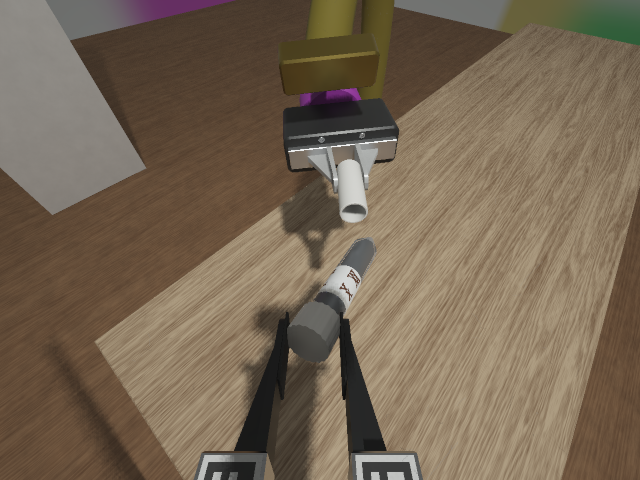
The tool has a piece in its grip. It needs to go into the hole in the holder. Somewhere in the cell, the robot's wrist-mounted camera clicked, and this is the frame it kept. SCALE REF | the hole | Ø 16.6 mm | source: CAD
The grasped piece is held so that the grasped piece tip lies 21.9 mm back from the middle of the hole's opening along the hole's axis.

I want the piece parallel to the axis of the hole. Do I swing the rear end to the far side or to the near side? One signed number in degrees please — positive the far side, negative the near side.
+25

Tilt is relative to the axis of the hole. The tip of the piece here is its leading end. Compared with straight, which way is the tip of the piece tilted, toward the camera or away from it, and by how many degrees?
Away from the camera, 25°

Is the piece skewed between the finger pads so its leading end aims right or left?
right

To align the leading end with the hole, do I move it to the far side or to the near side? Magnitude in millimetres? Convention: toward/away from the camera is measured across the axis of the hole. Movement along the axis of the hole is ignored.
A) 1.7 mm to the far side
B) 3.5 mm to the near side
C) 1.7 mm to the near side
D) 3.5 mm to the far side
B

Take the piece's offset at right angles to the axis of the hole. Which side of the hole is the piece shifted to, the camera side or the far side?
The far side, 3.5 mm.
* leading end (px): (370, 239)
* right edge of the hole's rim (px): (366, 211)
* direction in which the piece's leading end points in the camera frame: [0.40, -0.45, 0.80]
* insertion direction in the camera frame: [-0.01, -0.76, 0.65]
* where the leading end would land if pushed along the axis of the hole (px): (366, 215)
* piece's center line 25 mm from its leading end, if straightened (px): (375, 272)
